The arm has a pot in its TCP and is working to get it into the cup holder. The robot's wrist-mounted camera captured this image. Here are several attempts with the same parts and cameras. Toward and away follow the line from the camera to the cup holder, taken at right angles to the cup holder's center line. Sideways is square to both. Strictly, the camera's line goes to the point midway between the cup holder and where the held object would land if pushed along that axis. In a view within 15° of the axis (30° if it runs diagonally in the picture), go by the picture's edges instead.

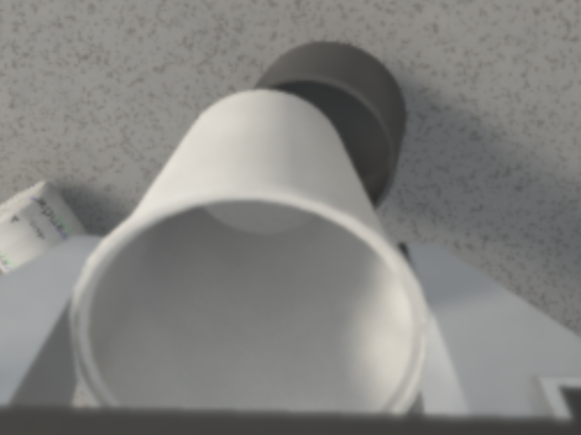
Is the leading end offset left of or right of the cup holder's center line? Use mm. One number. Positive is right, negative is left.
-8.1
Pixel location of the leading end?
(263, 165)
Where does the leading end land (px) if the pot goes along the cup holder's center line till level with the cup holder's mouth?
(277, 142)

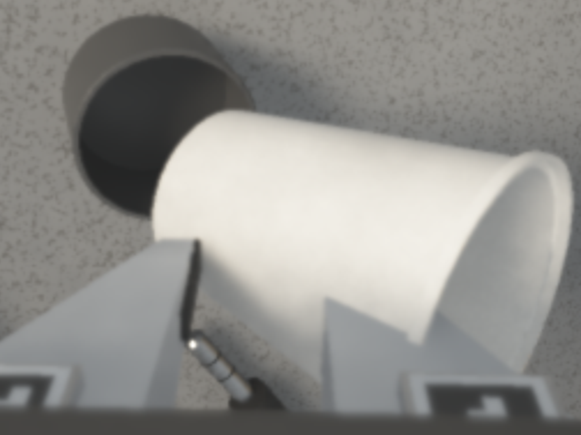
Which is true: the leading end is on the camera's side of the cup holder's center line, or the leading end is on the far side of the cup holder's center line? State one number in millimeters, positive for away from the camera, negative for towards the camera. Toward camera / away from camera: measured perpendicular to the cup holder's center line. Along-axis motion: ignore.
7.9
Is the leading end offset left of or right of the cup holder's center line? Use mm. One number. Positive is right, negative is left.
4.1
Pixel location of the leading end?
(219, 194)
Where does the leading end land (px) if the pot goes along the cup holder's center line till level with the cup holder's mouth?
(201, 160)

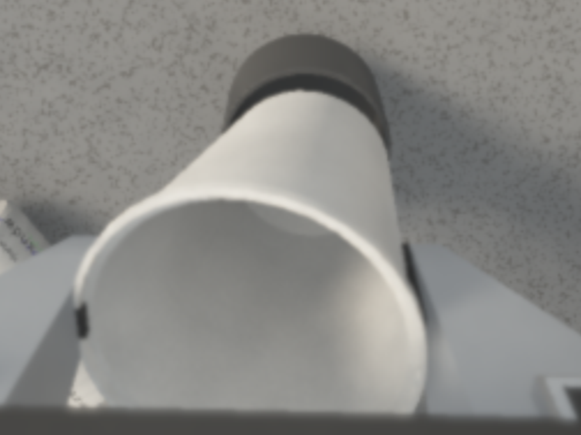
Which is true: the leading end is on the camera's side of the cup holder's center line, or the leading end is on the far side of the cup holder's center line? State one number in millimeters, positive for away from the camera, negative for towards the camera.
-2.7
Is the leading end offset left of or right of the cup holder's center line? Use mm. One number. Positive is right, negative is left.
0.2
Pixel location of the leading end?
(307, 167)
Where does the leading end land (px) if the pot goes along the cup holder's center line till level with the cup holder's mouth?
(306, 139)

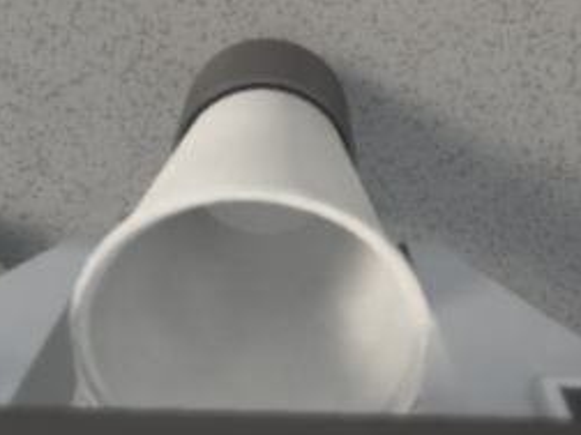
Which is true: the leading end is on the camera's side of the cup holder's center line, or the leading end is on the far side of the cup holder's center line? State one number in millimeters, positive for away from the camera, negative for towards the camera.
0.0
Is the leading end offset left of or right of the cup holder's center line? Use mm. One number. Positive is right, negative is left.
0.0
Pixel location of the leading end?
(263, 165)
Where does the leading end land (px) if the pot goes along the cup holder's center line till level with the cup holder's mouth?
(263, 164)

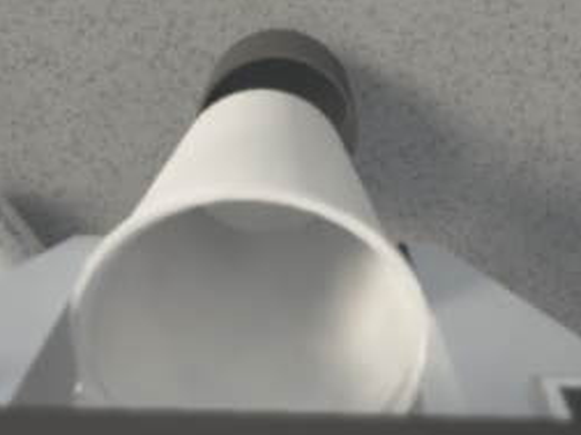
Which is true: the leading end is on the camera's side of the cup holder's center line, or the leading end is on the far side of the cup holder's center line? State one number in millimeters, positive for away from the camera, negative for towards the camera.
-1.0
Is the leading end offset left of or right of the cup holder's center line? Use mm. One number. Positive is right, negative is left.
-2.3
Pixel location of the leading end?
(263, 165)
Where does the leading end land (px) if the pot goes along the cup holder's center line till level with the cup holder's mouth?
(267, 127)

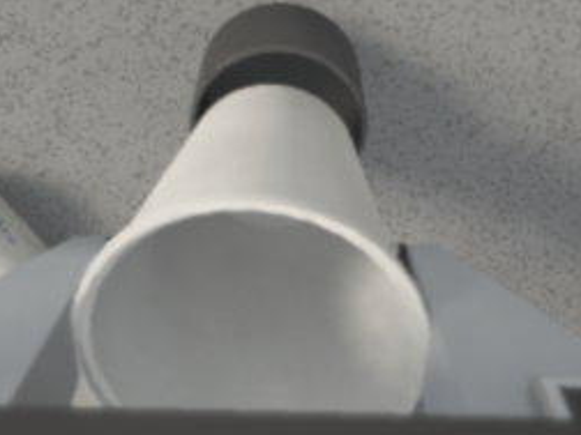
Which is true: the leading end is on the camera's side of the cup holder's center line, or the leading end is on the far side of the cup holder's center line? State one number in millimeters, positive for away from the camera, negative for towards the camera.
2.5
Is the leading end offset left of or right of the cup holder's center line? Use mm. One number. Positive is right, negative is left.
-1.0
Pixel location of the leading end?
(272, 160)
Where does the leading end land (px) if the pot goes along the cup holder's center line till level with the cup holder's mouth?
(273, 139)

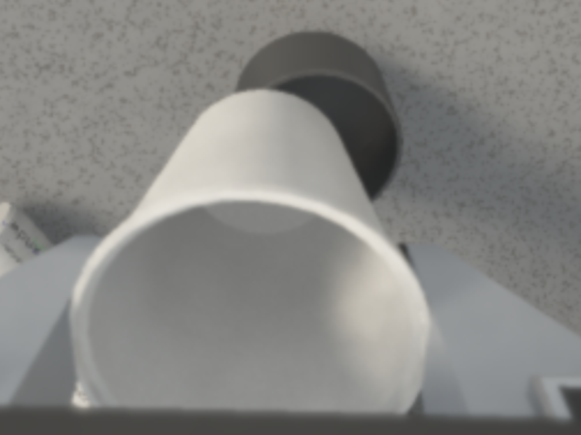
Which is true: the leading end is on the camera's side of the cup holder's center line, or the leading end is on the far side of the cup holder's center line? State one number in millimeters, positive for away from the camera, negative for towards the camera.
-3.7
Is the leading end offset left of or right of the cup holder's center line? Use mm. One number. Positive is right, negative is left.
-12.1
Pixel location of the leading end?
(263, 165)
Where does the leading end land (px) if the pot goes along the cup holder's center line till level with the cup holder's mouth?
(263, 140)

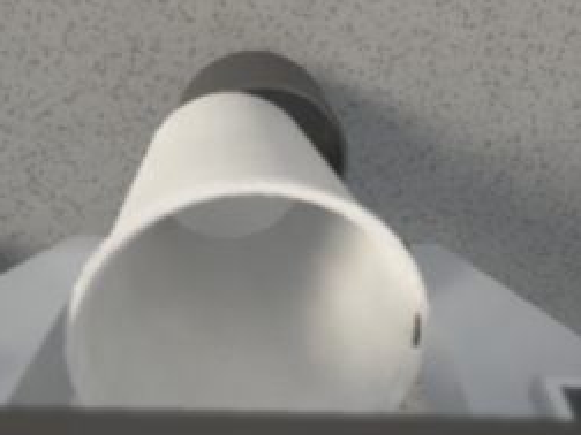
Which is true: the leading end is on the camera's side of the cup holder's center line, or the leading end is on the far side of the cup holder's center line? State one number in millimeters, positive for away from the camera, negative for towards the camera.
-5.7
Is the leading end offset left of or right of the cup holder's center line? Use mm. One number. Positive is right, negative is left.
-7.7
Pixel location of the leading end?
(229, 169)
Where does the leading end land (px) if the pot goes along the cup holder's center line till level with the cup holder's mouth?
(225, 150)
